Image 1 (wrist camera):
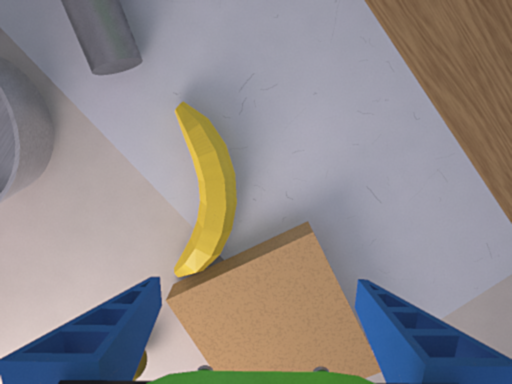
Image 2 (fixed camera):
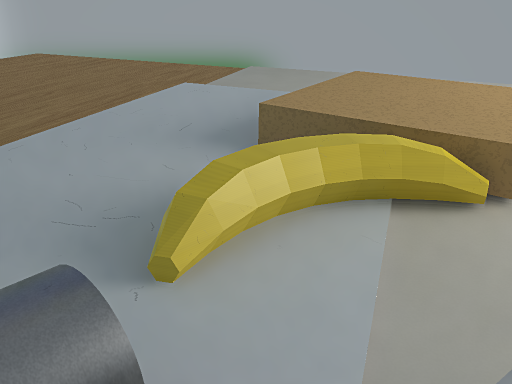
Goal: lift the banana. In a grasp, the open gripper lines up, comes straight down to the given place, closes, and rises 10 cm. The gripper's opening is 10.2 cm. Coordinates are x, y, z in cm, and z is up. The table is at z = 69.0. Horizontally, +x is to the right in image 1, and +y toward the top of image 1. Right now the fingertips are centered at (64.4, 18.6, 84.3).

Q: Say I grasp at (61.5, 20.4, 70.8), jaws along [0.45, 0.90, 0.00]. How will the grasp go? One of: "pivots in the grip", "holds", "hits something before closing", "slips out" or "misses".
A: hits something before closing
